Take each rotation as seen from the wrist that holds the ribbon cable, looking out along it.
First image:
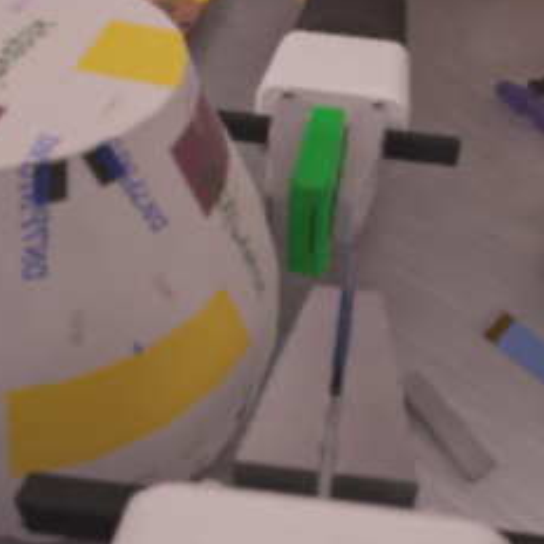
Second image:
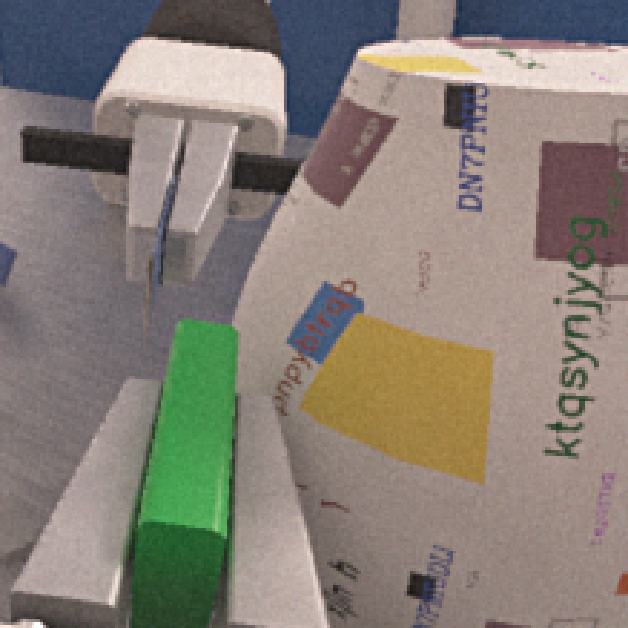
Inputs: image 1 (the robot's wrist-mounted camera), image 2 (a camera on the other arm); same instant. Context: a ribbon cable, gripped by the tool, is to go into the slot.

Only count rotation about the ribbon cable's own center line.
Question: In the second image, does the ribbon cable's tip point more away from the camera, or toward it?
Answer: Toward
